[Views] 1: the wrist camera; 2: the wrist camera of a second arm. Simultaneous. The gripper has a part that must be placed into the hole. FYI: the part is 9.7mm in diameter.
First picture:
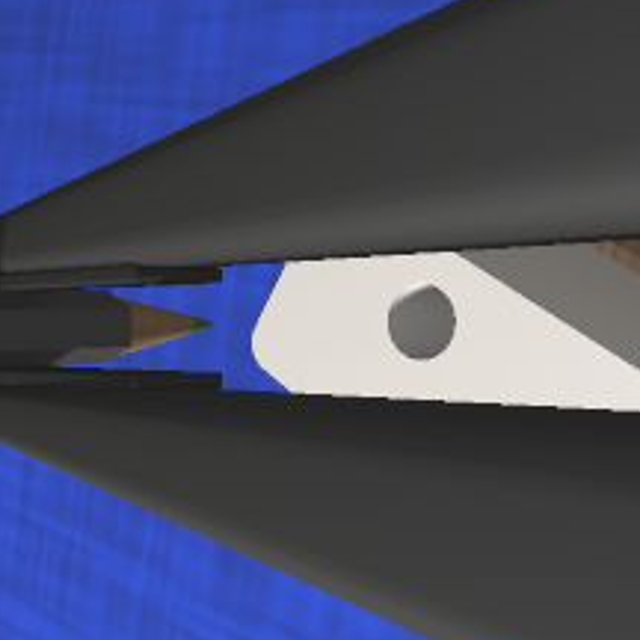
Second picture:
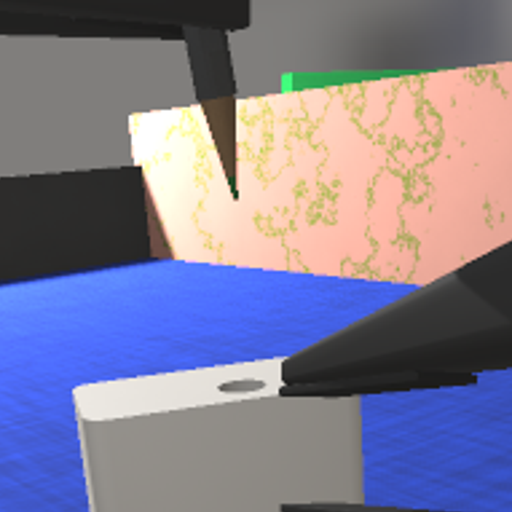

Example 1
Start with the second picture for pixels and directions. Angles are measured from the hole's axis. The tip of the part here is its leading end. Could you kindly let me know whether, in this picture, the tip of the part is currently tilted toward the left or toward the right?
The tip is tilted toward the right.
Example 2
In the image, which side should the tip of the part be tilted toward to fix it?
Left
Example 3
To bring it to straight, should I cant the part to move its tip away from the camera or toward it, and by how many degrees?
Tip toward the camera, 6°
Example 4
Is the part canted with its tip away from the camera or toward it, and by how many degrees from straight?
Tip away from the camera, 6°
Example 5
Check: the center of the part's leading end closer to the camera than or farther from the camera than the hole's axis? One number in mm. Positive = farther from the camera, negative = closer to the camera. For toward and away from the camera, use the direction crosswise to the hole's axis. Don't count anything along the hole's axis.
2
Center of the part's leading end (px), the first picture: (209, 324)
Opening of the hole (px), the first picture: (420, 321)
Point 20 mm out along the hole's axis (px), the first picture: (340, 322)
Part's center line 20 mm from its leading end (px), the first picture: (122, 326)
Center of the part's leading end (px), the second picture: (236, 200)
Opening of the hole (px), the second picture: (242, 386)
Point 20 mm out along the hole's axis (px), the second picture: (236, 307)
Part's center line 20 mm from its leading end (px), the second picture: (219, 112)
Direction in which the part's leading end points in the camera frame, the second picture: [0.18, 0.89, 0.42]
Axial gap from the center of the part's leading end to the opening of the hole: 45 mm
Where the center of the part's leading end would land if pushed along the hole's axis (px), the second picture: (250, 383)
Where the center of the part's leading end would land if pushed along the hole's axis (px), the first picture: (403, 322)
